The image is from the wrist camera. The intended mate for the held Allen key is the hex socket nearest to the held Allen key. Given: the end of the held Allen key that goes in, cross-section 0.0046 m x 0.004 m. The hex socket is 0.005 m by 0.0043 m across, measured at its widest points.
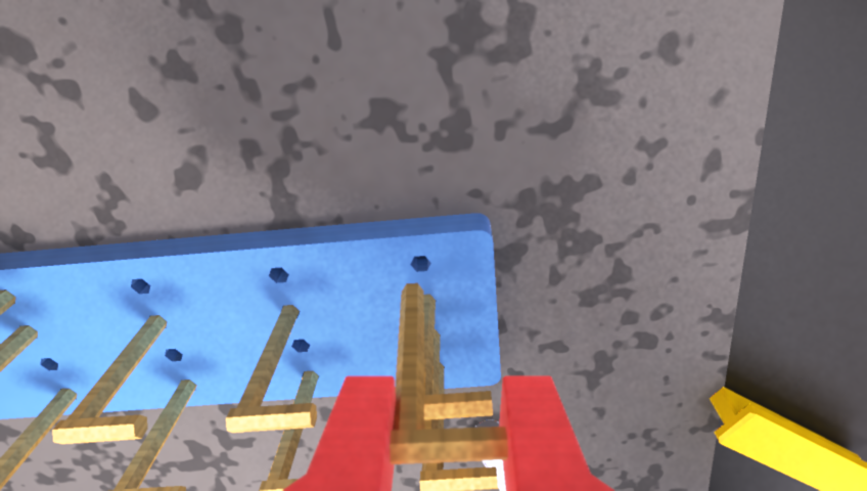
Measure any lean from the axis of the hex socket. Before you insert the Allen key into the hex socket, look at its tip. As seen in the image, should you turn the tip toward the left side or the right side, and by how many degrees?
The right side, 2 degrees
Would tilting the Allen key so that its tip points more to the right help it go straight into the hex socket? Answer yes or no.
yes
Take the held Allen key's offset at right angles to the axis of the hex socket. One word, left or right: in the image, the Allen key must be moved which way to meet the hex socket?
right
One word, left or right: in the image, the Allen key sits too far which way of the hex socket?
left
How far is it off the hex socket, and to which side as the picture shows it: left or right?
1.2 mm to the left
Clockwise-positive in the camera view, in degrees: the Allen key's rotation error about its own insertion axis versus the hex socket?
5°
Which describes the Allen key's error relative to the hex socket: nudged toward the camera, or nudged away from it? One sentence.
It's nudged toward the camera.
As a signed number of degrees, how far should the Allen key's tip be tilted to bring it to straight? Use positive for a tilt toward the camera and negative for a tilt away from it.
+2°
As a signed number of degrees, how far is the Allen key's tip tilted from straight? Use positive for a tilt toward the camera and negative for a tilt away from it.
-2°
